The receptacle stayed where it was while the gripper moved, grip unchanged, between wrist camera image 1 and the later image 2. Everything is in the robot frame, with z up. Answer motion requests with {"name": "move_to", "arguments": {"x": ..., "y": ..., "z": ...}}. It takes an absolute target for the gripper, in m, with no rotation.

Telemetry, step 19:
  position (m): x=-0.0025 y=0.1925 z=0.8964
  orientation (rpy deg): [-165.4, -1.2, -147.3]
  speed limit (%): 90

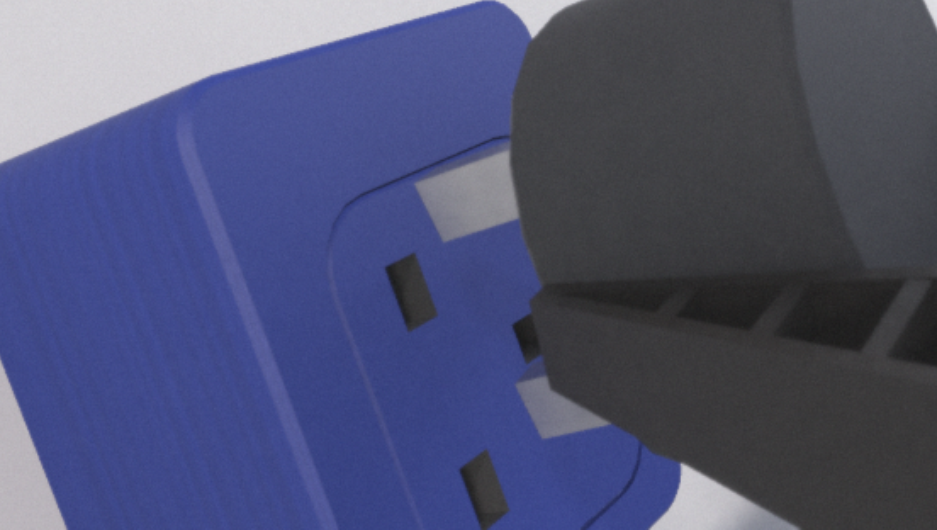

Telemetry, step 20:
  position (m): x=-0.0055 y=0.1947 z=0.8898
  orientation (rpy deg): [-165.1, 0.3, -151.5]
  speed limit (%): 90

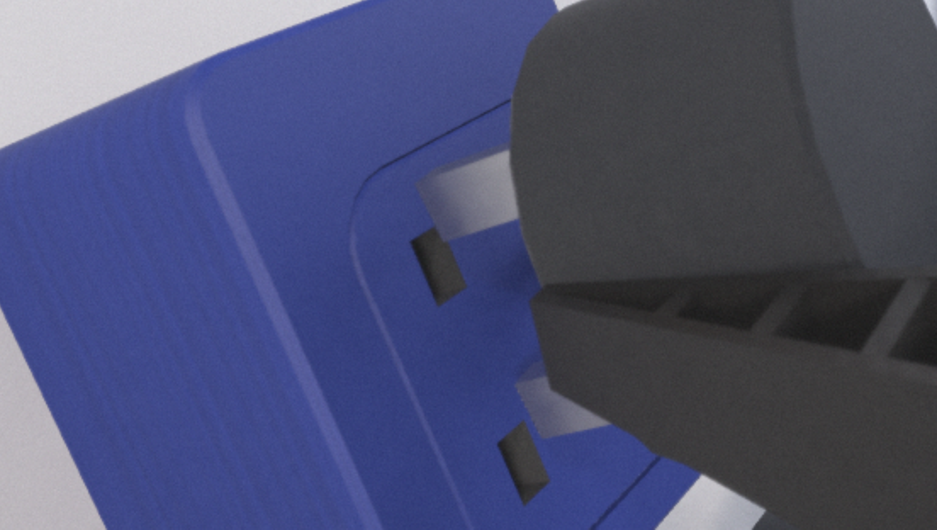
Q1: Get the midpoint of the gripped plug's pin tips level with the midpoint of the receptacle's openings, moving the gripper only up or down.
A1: {"name": "move_to", "arguments": {"x": -0.0055, "y": 0.1947, "z": 0.8873}}
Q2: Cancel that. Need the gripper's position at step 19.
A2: x=-0.0025 y=0.1925 z=0.8964
